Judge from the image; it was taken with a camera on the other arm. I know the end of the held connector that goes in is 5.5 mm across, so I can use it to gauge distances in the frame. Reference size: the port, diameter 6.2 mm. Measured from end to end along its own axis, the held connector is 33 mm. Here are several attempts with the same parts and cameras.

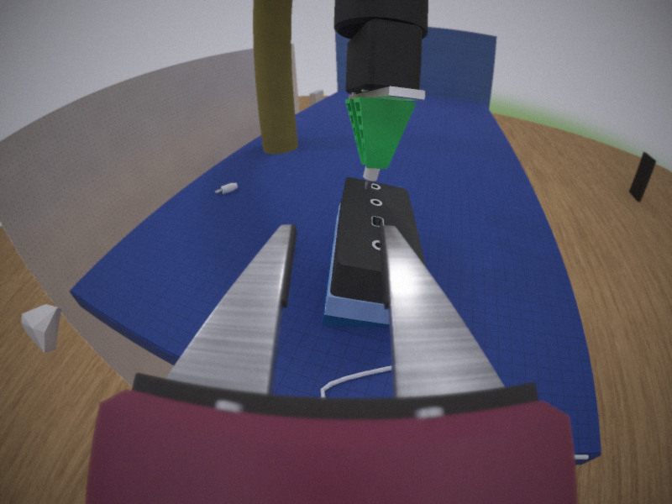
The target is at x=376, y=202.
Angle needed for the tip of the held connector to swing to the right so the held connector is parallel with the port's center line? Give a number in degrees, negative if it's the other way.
0.0
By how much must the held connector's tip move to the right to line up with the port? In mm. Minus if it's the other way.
10
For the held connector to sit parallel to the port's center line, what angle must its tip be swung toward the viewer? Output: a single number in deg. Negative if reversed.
0.0
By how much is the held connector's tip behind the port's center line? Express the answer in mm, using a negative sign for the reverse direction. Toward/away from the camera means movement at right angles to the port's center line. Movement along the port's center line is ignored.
-3
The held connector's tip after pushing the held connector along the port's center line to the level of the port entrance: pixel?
x=364, y=200
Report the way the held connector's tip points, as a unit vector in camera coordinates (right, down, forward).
[-0.17, 0.75, 0.64]

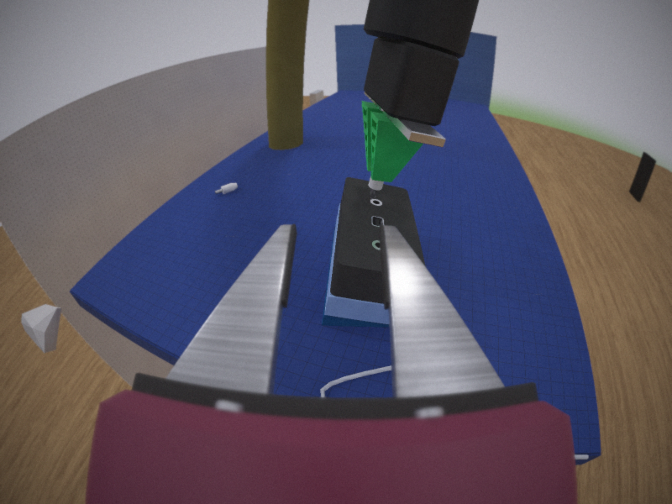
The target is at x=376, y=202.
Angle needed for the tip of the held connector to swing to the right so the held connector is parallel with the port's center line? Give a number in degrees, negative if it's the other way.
0.9
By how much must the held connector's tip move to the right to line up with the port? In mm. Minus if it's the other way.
5
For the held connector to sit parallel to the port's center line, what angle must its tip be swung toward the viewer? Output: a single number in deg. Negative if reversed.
2.1
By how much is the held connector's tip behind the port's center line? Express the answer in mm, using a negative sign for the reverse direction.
-2
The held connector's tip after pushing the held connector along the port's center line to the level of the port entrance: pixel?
x=370, y=201
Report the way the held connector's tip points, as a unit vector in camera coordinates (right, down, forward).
[-0.17, 0.72, 0.67]

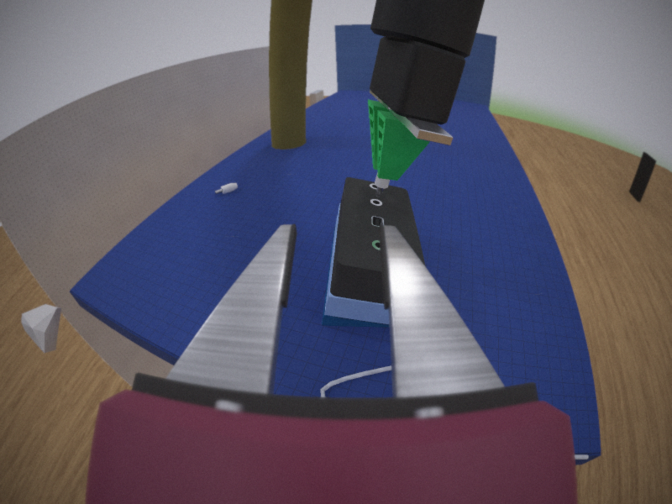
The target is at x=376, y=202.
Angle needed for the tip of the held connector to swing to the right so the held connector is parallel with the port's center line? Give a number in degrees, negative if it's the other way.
0.0
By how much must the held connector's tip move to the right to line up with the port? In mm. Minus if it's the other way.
0
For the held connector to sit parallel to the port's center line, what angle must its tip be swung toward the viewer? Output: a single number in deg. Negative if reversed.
0.0
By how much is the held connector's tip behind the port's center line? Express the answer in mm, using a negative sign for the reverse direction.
0
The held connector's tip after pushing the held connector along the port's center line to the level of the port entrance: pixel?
x=376, y=202
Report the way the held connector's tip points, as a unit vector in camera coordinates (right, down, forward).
[-0.17, 0.75, 0.64]
